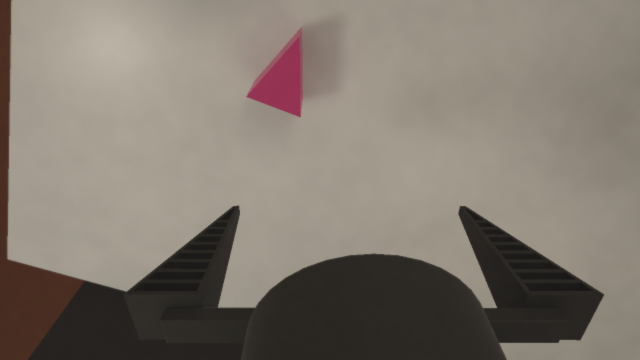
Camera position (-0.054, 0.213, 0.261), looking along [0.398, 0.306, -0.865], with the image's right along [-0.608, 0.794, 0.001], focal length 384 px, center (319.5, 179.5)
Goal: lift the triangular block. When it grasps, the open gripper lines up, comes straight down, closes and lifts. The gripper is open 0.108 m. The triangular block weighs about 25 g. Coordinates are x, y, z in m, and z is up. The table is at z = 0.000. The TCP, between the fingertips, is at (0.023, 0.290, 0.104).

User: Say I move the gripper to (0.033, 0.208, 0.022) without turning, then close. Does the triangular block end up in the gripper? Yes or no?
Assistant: Yes

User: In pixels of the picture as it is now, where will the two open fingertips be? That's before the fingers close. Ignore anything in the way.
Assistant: (141, 79) and (314, 79)

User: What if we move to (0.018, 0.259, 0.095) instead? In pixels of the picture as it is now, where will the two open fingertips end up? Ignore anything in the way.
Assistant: (192, 159) and (416, 159)

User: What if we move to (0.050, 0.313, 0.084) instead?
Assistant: (254, 241) and (439, 241)
